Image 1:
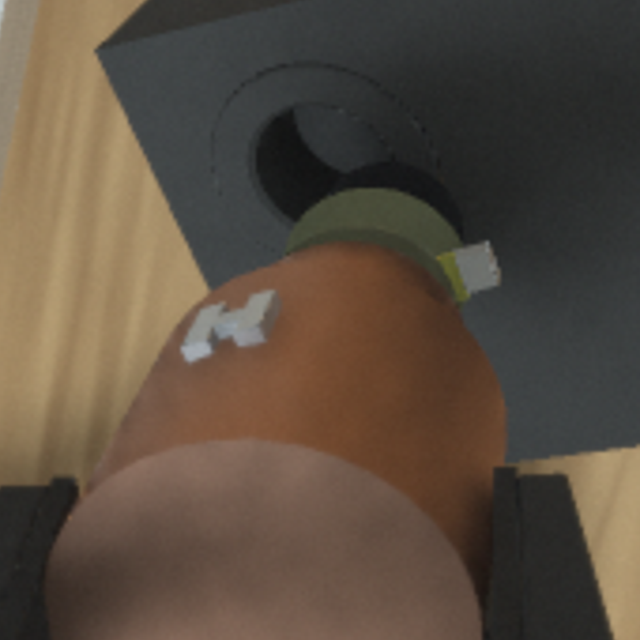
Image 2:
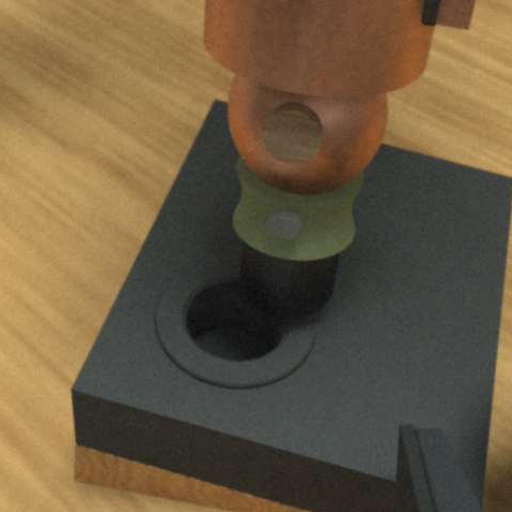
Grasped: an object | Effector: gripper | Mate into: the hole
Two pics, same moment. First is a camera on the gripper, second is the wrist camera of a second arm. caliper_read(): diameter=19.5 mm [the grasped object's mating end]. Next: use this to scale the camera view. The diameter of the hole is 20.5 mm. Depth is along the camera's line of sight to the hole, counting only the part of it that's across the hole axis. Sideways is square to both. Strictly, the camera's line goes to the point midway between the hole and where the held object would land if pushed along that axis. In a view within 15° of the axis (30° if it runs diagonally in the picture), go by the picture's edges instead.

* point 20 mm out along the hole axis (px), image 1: [274, 250]
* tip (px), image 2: [285, 292]

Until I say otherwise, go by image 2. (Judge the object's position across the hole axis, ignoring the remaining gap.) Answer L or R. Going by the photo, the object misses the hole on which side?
R

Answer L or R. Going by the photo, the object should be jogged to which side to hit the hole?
L
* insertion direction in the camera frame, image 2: [-0.14, 0.65, 0.74]
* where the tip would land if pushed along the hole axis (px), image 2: [284, 297]
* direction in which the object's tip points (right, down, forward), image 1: [0.05, -0.38, 0.92]
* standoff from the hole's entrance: 1.8 mm

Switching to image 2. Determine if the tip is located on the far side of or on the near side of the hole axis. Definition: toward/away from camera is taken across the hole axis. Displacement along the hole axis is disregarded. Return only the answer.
far side

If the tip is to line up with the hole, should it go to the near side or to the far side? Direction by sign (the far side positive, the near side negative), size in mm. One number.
-7.2
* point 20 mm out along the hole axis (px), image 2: [246, 251]
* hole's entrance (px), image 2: [236, 317]
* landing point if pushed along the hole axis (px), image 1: [397, 213]
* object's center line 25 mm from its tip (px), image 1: [367, 301]
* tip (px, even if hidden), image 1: [393, 220]
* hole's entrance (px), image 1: [323, 174]
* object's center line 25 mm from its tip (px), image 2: [298, 190]

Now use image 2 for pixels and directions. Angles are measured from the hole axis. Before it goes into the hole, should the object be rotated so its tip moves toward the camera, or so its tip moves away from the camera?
It should be rotated so its tip moves away from the camera.

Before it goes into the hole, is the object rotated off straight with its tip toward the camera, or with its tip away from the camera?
It's rotated with its tip toward the camera.

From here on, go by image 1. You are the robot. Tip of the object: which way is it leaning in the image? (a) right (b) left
b
